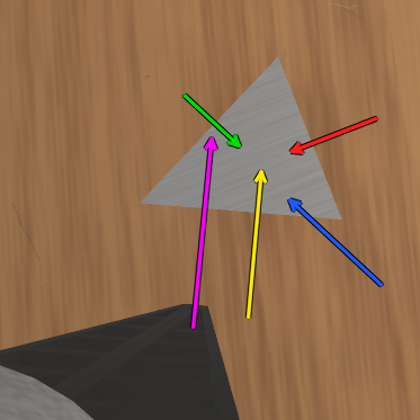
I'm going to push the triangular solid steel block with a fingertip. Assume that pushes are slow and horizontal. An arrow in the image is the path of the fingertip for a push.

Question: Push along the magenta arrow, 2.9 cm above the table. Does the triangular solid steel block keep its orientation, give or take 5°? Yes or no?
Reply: No
